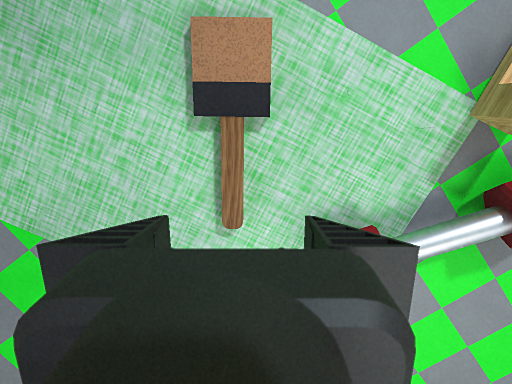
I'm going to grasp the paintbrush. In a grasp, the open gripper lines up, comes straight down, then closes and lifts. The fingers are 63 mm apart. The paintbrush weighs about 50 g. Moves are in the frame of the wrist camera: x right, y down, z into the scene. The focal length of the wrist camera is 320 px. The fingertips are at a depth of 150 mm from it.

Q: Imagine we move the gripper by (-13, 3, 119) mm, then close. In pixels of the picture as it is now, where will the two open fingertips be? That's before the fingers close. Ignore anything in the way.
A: (192, 217) and (267, 217)

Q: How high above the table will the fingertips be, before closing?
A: 19 mm

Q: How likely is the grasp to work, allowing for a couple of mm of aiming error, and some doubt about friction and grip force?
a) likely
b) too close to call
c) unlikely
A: c
